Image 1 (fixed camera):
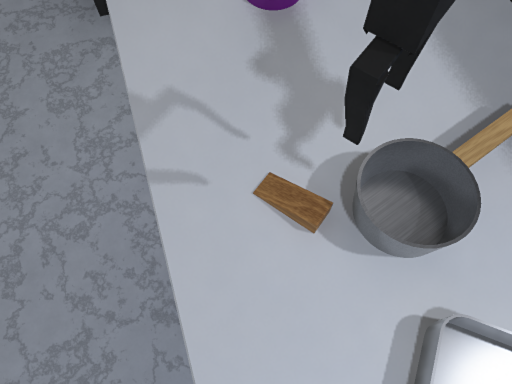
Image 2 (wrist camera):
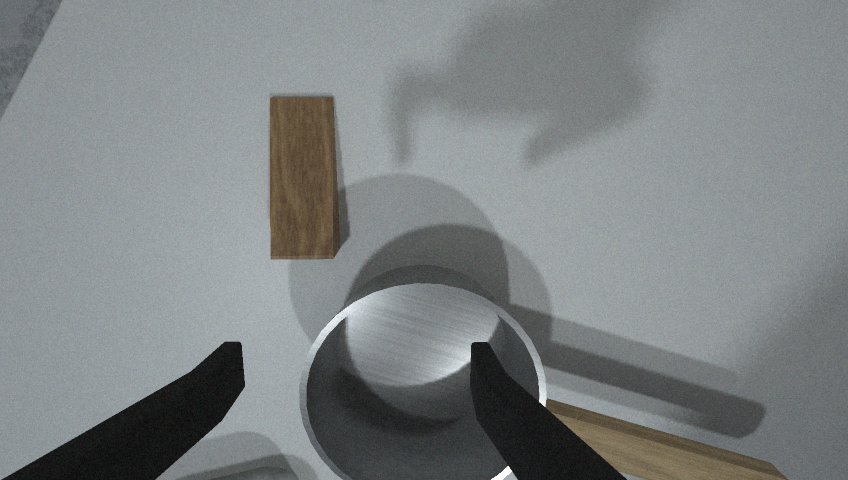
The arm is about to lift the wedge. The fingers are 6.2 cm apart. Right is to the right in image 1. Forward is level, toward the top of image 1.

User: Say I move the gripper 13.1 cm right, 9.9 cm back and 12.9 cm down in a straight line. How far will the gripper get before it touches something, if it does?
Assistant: About 15.4 cm
